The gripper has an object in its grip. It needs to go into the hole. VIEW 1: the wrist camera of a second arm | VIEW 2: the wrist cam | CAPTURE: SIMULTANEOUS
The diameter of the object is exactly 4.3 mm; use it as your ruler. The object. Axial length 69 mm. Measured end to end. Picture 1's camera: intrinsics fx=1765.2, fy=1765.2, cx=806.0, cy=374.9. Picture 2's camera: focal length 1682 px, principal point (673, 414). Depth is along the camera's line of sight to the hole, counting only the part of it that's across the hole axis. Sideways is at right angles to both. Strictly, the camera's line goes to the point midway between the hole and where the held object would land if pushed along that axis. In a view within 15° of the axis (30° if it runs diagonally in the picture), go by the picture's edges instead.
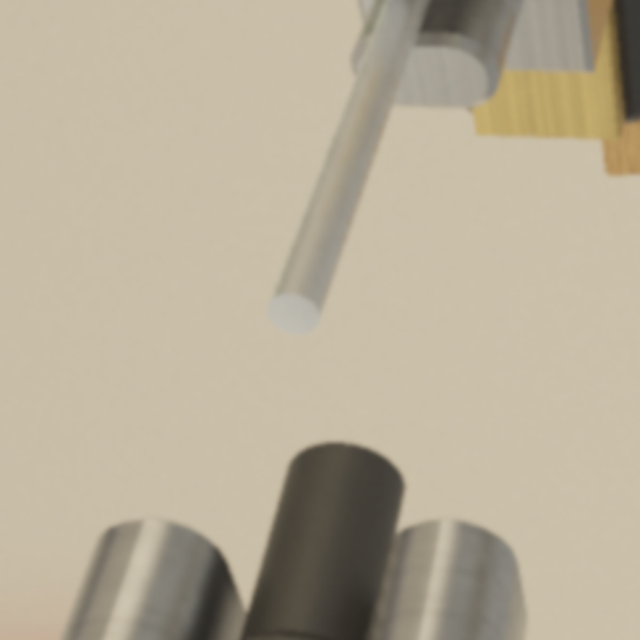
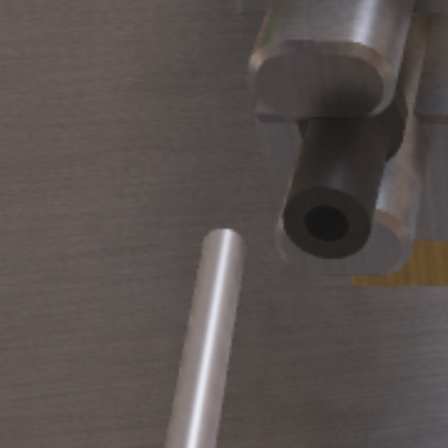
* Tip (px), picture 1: (293, 314)
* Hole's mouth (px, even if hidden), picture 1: (346, 481)
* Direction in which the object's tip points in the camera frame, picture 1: [0.00, 0.64, -0.77]
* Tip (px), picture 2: (224, 245)
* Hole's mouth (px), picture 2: (326, 223)
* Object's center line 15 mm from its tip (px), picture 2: (209, 335)
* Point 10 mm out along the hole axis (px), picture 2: (313, 277)
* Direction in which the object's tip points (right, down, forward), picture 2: [-0.10, -0.66, 0.75]
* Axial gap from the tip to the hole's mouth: 11.3 mm
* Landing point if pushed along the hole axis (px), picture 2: (244, 185)
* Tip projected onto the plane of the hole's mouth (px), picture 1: (264, 411)

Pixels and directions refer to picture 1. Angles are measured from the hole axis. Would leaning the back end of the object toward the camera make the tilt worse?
No

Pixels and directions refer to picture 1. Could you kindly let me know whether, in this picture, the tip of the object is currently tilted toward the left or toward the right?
The tip is tilted toward the left.

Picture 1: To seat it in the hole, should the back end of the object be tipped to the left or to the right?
left

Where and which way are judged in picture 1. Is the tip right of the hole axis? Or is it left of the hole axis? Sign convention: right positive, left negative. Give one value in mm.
-7.7

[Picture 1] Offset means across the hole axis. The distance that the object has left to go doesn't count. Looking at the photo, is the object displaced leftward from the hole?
Yes

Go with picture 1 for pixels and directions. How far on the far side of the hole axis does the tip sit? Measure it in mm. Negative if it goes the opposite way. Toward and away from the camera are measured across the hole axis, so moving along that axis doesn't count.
-6.1
